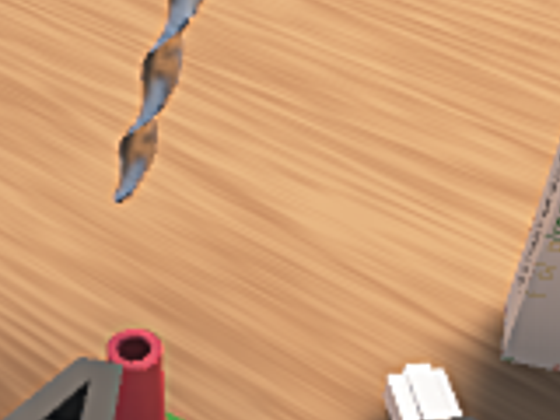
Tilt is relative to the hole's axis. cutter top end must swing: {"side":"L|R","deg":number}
{"side":"L","deg":17}
